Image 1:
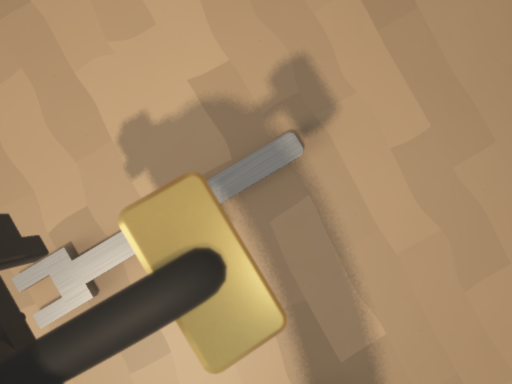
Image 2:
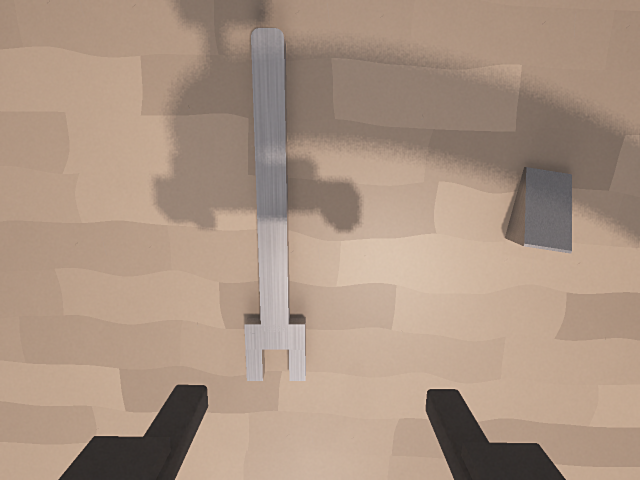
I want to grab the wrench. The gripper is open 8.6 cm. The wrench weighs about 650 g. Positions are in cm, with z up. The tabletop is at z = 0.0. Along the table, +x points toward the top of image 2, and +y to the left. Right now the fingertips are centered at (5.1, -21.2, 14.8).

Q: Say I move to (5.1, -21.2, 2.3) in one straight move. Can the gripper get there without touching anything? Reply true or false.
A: true

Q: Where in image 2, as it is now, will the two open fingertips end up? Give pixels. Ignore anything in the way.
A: (260, 286) and (377, 288)

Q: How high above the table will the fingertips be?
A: 2.3 cm

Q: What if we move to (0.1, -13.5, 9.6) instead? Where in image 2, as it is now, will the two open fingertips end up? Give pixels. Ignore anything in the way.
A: (108, 415) and (258, 417)

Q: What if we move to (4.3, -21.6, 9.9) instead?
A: (244, 350) and (405, 353)

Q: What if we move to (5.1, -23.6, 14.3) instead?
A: (270, 388) and (481, 392)
